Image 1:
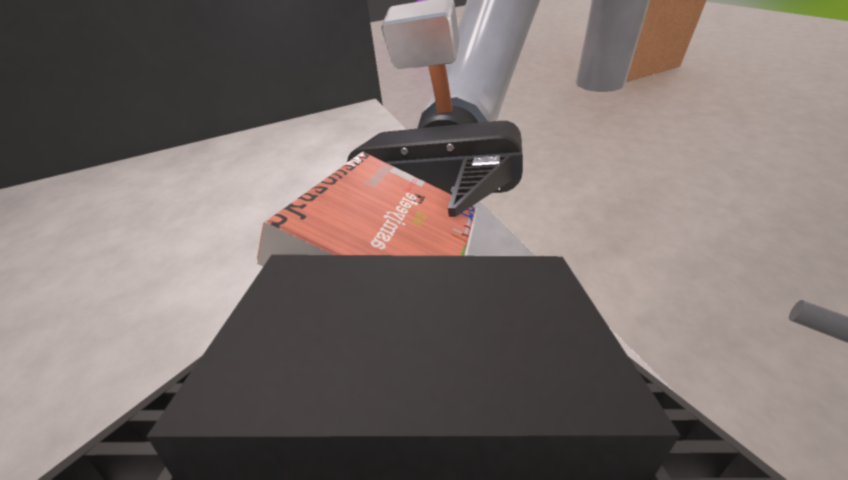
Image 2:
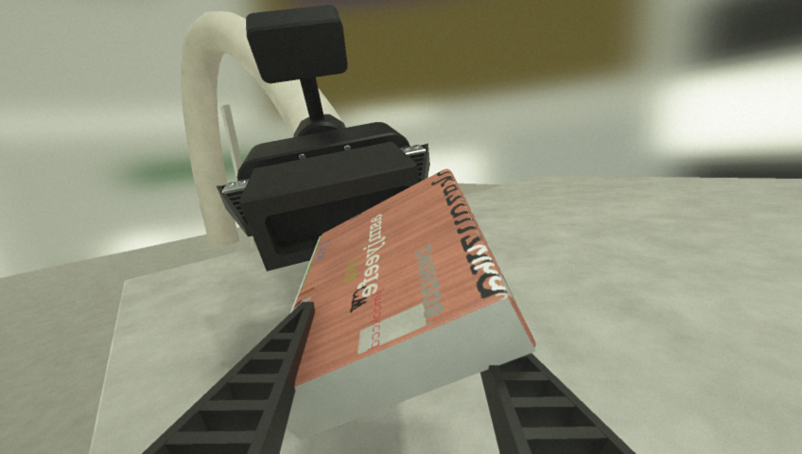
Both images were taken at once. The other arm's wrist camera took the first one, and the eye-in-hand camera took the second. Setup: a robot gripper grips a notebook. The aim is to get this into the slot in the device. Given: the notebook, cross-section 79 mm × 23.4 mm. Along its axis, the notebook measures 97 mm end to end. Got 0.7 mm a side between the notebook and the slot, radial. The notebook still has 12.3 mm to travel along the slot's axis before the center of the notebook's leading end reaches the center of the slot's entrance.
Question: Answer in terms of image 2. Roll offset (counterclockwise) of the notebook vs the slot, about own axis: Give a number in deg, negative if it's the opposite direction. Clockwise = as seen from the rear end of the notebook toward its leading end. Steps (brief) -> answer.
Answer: Across its leading end, its midline runs from (331, 250) to (457, 185)
Matched to the slot, that would run from (320, 228) to (464, 210)
So it's rolled about 22° counterclockwise
=> 22
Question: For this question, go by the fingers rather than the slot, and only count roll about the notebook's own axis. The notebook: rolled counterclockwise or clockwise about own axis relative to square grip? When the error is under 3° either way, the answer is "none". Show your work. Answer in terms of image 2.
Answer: Across its leading end, its midline runs from (331, 250) to (457, 185)
Square in the fingers, that would run from (318, 219) to (464, 219)
So it's rolled about 30° counterclockwise
=> counterclockwise
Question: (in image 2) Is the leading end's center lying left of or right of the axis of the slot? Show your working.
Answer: Leading end at (391, 219), slot at (343, 220)
Gap along the axis ≈ 12.3 mm
Pushed straight in, it lands at (386, 210)
Its miss has a component of 43.5 px right
Scale that way ≈ 1.79 px/mm
Offset = 43.5 / 1.79 = 24.3 mm
=> right
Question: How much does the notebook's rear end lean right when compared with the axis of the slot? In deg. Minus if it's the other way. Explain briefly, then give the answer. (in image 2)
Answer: Leading end at (391, 219)
50 mm back along its center line: (391, 275)
If it were straight, that would be at (419, 269)
The difference has a component of 28.4 px left
At about 2.47 px/mm, that's 28.4 / 2.47 = 11.5 mm
Its rear end leans asin(11.5 / 50) = 13° that way, so its leading end points right
=> -13
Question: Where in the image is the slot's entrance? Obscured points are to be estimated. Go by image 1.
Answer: (413, 308)
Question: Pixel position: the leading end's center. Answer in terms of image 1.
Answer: (350, 286)
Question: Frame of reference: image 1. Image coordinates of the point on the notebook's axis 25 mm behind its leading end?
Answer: (372, 254)
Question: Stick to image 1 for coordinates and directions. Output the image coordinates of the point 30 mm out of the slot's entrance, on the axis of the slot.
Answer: (414, 262)
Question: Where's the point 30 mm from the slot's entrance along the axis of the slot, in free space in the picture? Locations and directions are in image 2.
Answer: (350, 246)
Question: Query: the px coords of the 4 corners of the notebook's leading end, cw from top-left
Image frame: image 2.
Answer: (320, 236), (448, 167), (466, 202), (342, 264)
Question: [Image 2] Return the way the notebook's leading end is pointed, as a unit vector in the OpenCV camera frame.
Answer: [-0.02, -0.47, 0.88]
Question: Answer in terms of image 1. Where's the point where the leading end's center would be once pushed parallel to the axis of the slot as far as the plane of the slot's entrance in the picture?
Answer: (344, 308)
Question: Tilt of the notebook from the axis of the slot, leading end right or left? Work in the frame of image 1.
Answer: left
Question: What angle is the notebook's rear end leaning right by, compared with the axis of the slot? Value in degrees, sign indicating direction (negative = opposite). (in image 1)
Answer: 13
